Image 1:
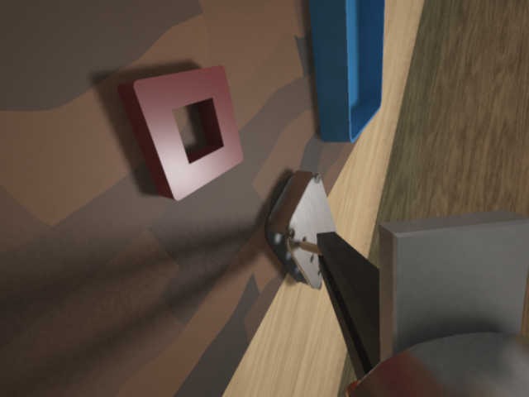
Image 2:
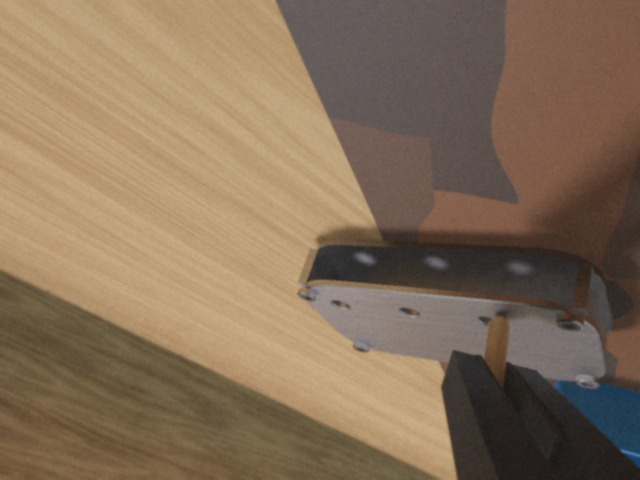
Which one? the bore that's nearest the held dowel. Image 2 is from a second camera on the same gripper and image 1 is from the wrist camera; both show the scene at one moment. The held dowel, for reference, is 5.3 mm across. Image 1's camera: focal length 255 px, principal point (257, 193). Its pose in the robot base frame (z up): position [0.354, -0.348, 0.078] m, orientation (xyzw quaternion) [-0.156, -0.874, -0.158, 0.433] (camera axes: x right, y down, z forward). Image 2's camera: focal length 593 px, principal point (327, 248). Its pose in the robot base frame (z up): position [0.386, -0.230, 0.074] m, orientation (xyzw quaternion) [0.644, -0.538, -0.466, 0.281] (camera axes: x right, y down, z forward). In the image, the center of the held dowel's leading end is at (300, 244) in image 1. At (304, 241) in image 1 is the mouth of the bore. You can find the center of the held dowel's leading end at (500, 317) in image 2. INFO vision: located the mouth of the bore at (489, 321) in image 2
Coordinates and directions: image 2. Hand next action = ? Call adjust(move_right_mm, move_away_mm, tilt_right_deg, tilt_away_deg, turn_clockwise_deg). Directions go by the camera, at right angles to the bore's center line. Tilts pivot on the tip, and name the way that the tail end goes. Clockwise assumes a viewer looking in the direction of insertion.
adjust(-2.5, 5.0, -4, 4, 0)
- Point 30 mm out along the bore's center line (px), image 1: (354, 255)
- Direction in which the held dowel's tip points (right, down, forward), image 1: [-0.75, -0.12, 0.65]
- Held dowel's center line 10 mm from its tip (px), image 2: (495, 354)
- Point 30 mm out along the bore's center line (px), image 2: (465, 436)
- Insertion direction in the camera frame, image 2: [0.30, -0.86, 0.41]
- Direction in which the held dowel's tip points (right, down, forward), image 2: [0.25, -0.84, 0.48]
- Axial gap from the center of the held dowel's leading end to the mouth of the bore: 0 mm
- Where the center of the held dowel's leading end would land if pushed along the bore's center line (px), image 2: (500, 316)
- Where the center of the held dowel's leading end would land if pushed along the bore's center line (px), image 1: (299, 244)
